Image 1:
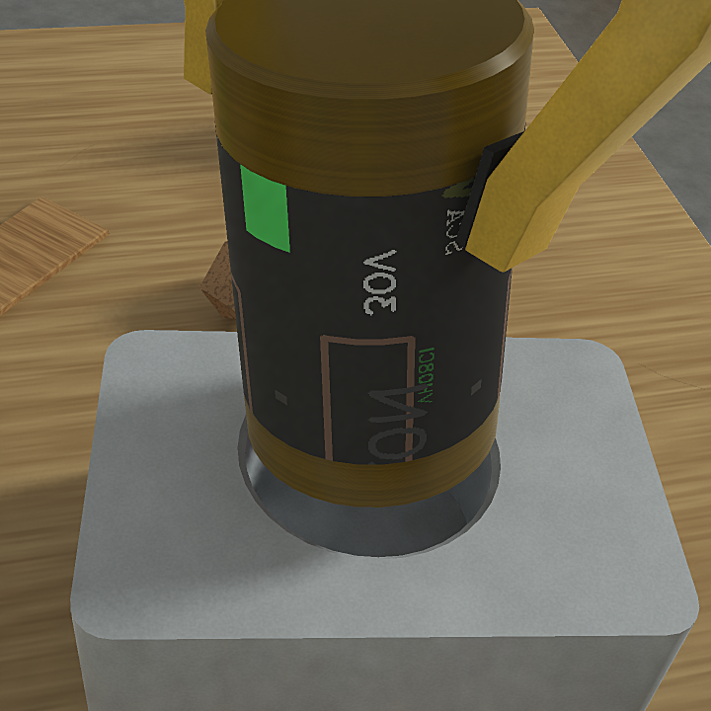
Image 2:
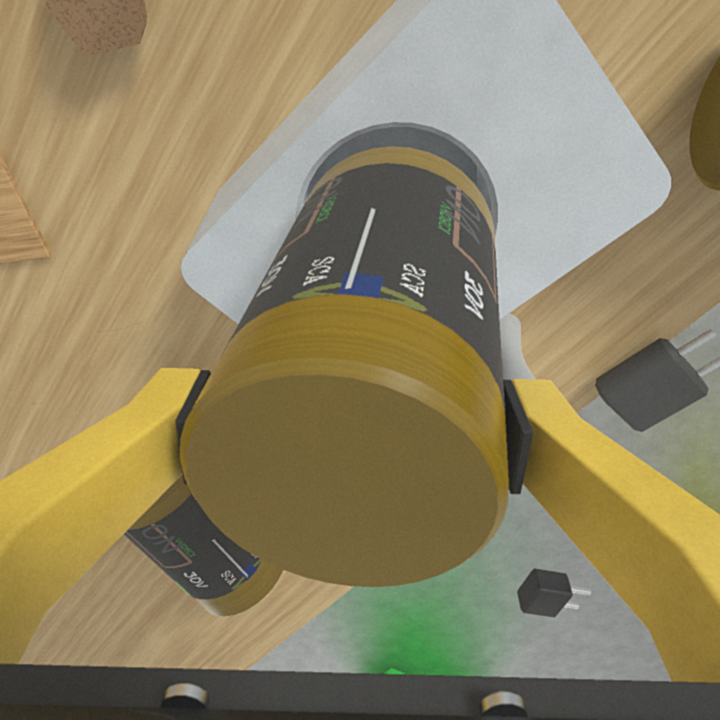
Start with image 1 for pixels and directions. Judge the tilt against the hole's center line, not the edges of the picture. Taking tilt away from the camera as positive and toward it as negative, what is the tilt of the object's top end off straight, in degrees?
+4°

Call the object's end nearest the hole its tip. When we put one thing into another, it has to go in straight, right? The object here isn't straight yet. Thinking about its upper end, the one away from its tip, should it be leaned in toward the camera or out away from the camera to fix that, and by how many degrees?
In toward the camera, 4 degrees.

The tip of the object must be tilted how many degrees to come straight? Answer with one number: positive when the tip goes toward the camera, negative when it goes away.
-4°

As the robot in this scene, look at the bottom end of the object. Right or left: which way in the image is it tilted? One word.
right
